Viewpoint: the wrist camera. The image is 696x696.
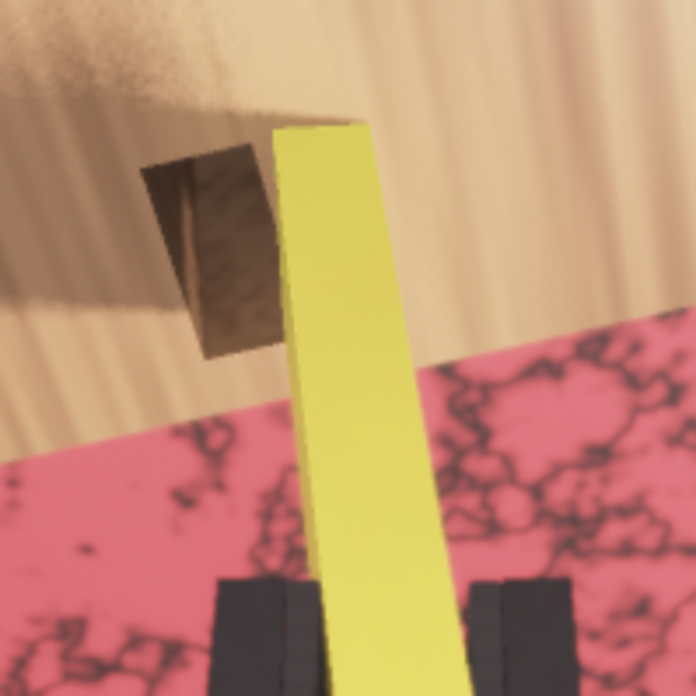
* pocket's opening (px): (227, 256)
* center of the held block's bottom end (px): (324, 222)
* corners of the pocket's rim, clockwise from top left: (139, 168), (251, 142), (307, 337), (204, 360)
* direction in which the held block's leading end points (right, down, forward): [-0.10, -0.70, 0.70]
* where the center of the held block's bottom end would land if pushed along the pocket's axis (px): (324, 221)

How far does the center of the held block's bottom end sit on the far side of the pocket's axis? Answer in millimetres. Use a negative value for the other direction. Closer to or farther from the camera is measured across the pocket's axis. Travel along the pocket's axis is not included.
-2.4

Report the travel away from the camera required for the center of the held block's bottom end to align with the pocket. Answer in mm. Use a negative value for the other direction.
2.4

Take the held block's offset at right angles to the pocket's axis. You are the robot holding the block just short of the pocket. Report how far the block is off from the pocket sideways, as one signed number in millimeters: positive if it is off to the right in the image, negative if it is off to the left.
+8.0 mm

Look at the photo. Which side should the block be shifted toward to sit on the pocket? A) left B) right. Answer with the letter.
A

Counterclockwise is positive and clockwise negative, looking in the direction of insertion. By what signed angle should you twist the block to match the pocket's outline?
+11°

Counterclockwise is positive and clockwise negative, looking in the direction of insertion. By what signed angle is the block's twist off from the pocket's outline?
-11°

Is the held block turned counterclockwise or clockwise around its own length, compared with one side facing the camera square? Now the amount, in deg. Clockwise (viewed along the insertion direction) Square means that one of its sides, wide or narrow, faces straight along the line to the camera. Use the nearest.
clockwise, 5°

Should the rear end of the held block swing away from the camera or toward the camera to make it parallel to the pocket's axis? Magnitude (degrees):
0°
